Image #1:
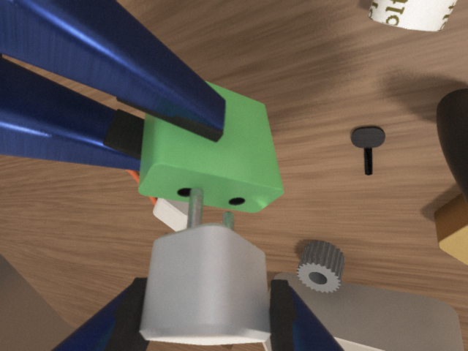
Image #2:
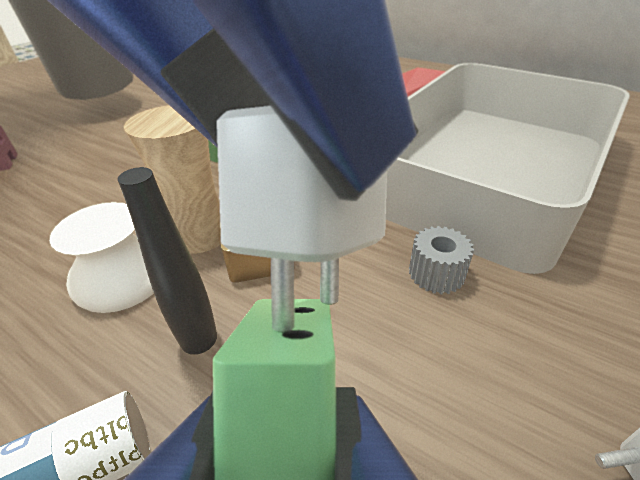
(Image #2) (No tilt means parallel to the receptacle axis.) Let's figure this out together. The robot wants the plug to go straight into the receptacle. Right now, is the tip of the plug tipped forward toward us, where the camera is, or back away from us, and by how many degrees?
Back away from us, 6 degrees.
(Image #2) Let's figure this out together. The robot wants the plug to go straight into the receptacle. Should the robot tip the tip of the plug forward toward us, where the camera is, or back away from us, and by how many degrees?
Forward toward us, 6 degrees.
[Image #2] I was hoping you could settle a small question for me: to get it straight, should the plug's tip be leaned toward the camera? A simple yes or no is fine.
Yes
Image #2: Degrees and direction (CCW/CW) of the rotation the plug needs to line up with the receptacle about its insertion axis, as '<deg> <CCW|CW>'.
29 CCW
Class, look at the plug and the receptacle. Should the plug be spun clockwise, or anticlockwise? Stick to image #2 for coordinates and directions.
anticlockwise
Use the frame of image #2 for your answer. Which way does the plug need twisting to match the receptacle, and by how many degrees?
Counterclockwise, 29°
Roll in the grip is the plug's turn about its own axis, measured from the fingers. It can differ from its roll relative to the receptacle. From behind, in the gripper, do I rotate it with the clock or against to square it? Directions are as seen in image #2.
with
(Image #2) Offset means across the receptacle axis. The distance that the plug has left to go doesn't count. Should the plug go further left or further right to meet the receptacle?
left
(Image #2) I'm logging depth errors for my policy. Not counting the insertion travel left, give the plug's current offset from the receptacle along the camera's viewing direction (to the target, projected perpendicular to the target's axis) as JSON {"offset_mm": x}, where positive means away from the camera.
{"offset_mm": 1}
